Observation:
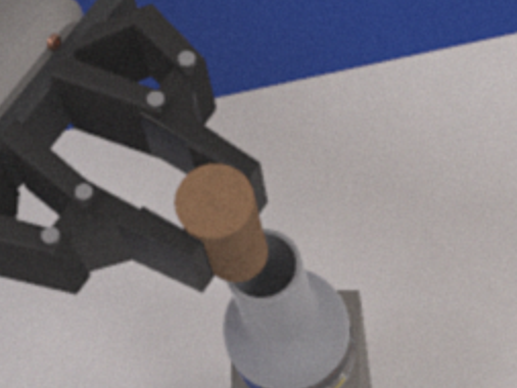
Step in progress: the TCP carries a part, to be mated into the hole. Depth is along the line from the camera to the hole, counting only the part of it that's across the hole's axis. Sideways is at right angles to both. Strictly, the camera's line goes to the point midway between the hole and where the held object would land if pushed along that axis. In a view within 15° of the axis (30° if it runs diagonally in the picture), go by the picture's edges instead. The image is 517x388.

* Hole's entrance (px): (262, 265)
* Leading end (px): (235, 252)
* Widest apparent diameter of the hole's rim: 69 px
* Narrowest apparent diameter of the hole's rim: 64 px
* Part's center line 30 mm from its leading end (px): (218, 210)
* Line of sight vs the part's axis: 24°
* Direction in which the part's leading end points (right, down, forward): [0.01, 0.23, 0.97]
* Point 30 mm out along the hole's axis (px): (247, 226)
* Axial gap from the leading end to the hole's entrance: 11.8 mm
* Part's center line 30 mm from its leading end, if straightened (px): (218, 210)
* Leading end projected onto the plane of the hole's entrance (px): (242, 267)
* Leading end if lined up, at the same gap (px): (256, 250)
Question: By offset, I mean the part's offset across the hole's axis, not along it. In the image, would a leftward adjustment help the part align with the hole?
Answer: No
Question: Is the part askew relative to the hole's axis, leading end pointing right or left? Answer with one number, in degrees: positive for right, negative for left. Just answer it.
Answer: 0
